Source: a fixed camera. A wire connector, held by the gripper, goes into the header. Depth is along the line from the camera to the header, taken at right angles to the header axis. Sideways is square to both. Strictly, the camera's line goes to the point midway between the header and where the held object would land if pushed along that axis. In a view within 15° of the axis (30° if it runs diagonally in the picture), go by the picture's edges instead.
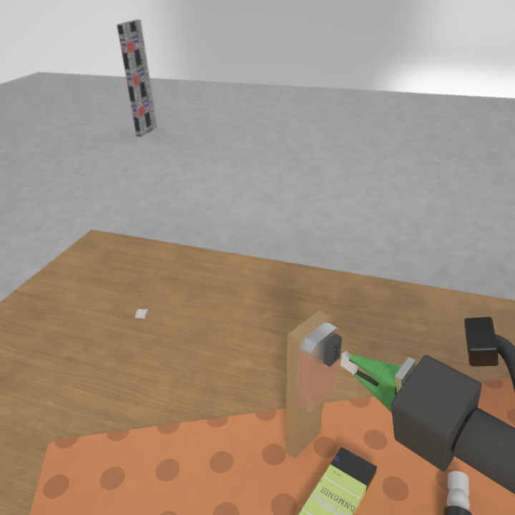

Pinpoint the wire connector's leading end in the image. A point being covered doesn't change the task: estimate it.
(342, 358)

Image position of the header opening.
(335, 352)

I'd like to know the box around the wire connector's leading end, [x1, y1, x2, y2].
[340, 350, 345, 365]

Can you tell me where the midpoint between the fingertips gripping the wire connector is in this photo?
(351, 363)

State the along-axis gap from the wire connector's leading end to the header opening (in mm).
5

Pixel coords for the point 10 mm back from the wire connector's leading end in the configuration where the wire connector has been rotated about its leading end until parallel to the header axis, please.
(351, 363)

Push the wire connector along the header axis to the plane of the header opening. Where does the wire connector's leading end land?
(338, 355)

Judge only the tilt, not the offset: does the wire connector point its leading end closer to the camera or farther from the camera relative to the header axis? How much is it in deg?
1° closer

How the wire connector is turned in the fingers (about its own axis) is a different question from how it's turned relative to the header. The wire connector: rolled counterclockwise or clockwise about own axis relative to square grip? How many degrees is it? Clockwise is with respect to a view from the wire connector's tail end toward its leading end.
Can't tell exactly from this view: probably between 23° clockwise and 5° counterclockwise. I'd look again from closer, or from another side.

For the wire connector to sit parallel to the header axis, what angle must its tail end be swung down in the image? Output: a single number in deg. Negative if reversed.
-1

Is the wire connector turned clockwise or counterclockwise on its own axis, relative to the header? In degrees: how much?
Can't tell exactly from this view: probably between 18° clockwise and 11° counterclockwise. I'd look again from closer, or from another side.

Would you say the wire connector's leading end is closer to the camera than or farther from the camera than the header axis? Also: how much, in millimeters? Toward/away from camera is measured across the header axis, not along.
Can't tell exactly from this view: probably between 1 mm farther and 11 mm farther. A closer look or another angle would help.

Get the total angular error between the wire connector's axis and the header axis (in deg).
2
